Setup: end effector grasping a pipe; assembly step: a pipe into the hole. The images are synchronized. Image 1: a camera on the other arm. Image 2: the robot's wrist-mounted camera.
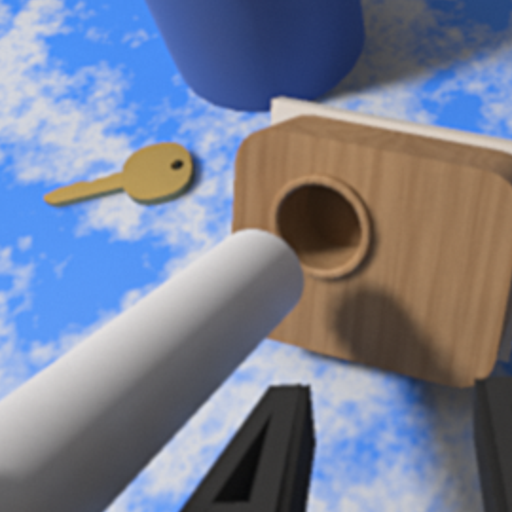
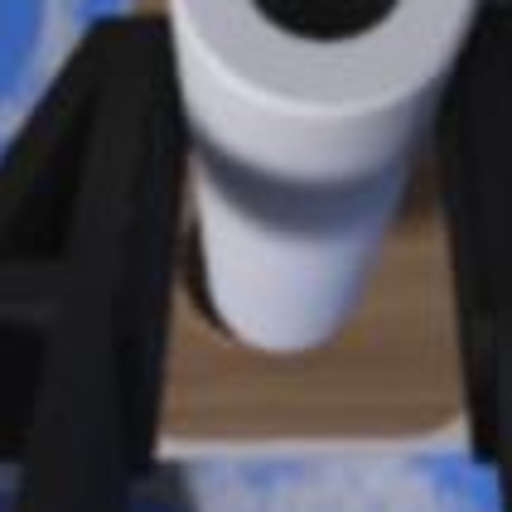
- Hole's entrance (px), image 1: (318,229)
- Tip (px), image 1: (259,274)
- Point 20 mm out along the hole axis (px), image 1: (279,258)
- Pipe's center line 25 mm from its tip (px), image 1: (194,332)
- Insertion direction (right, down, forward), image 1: [0.26, -0.30, 0.92]
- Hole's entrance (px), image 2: (254,255)
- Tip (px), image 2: (286,268)
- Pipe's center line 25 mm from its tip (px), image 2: (290,231)
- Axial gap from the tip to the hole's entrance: 19.0 mm
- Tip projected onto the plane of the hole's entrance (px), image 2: (289,289)
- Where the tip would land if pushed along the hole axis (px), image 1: (298,244)
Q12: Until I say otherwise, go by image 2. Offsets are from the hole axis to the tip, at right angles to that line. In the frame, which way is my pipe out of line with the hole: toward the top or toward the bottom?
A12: bottom
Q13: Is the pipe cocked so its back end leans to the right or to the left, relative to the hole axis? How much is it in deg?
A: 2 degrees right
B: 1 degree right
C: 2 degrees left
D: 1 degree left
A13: A
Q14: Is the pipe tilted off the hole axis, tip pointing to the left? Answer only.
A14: Yes
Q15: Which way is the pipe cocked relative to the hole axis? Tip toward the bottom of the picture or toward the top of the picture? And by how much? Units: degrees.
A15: 1 degree down
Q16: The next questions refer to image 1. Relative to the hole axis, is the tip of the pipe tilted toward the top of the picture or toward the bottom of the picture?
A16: Up
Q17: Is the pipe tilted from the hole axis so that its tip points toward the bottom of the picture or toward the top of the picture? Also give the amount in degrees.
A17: 3 degrees up
